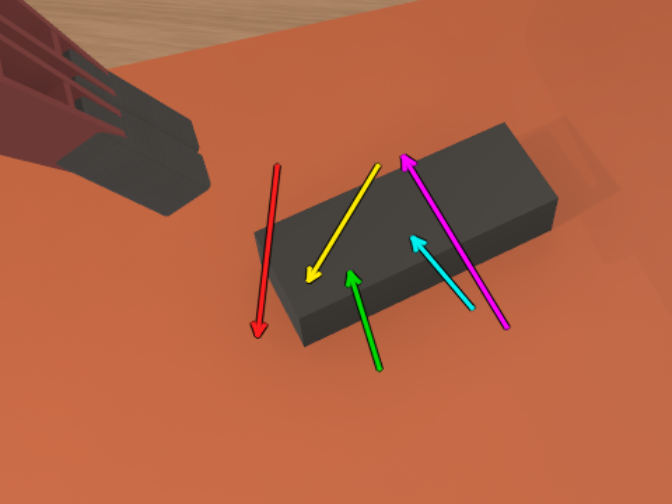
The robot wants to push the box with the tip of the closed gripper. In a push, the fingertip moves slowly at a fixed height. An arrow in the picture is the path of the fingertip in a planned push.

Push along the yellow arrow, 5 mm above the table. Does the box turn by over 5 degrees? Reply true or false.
true
